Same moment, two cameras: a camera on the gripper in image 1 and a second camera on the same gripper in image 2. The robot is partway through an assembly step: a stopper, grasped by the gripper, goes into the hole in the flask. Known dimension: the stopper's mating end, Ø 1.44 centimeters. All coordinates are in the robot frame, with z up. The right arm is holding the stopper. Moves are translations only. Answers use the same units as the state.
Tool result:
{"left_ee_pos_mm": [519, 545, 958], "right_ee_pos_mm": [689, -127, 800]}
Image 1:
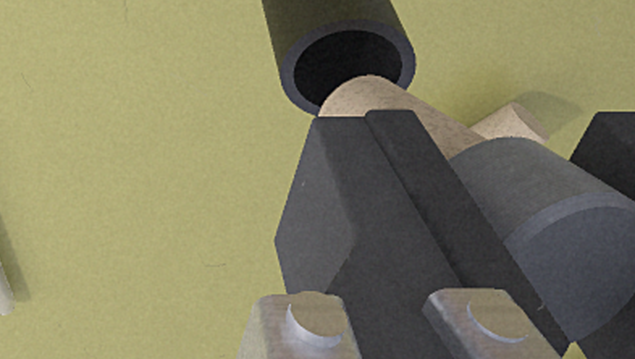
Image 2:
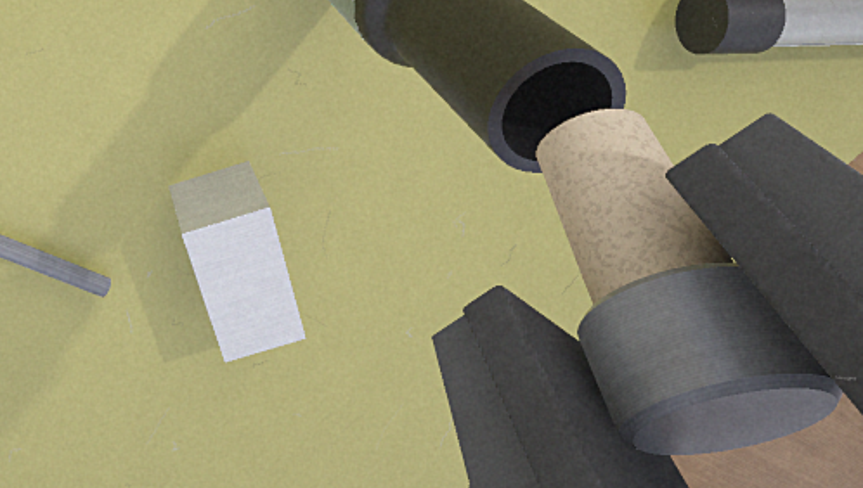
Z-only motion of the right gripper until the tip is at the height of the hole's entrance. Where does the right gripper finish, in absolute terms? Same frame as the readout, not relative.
[689, -127, 791]
